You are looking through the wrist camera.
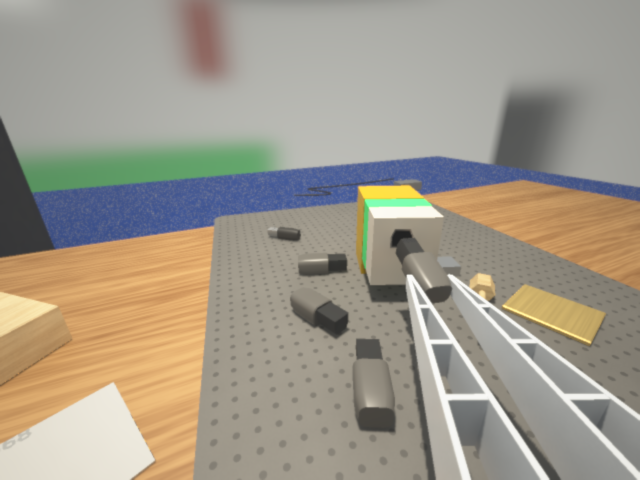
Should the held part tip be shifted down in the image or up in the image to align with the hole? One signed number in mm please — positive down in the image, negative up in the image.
0.1
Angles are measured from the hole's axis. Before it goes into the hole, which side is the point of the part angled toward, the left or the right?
It's angled toward the left.
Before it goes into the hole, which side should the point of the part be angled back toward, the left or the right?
It should be angled back toward the right.
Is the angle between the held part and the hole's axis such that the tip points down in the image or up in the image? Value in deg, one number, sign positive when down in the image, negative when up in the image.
-14
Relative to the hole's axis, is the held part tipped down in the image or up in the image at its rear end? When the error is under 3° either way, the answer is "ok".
down
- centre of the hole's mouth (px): (402, 238)
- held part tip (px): (406, 245)
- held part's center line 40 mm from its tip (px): (436, 294)
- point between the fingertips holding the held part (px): (428, 280)
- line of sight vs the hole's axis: 27°
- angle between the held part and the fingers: 16°
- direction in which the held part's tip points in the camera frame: [-0.15, -0.59, 0.79]
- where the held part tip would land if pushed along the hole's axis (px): (402, 238)
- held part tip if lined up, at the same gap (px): (406, 245)
